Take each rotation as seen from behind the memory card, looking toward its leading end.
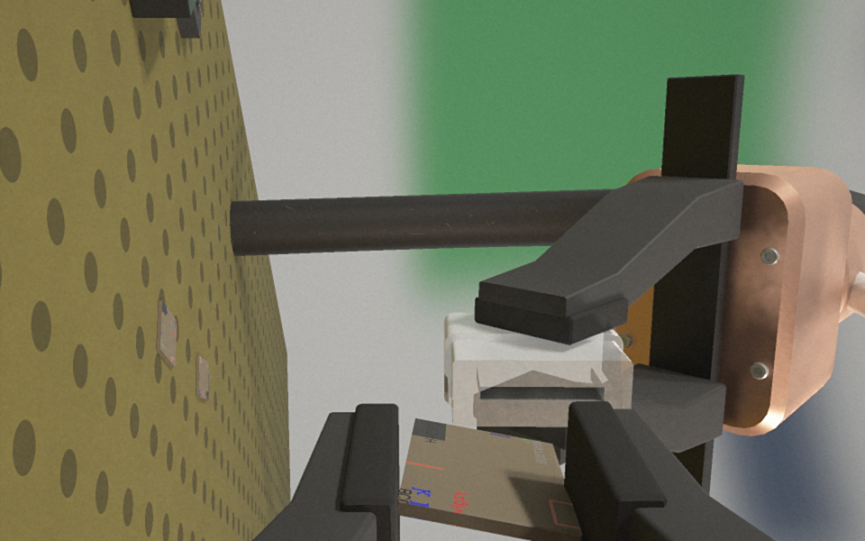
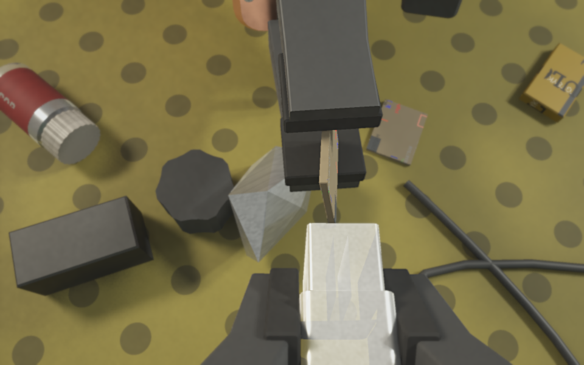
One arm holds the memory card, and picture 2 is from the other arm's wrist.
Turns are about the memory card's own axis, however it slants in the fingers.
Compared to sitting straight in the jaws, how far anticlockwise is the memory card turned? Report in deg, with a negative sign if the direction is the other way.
-10
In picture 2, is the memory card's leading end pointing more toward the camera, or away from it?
toward
